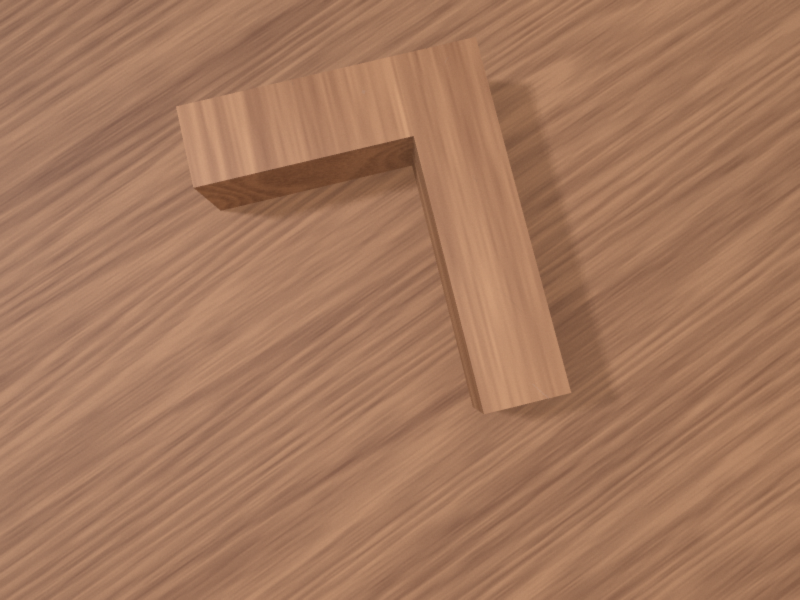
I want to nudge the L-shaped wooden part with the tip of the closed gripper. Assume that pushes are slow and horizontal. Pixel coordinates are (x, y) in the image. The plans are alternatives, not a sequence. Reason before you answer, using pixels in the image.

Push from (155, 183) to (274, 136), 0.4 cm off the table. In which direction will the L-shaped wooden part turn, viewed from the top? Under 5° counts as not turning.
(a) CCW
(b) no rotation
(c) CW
Center of mass: (408, 194)
Looking along the push, its line passes 3.7 cm left of the center of mass.
Pushing on the left turns it clockwise.
Answer: c

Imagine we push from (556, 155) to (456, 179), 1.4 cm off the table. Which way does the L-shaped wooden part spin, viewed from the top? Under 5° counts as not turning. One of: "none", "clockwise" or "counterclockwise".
Center of mass: (408, 194)
Looking along the push, its line passes 0.1 cm right of the center of mass.
That leaves almost no lever to turn it.
Answer: none

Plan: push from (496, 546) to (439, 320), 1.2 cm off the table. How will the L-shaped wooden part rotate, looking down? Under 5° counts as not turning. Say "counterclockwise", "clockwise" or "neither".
Center of mass: (408, 194)
The line of the push goes through the center of mass.
That leaves almost no lever to turn it.
Answer: neither
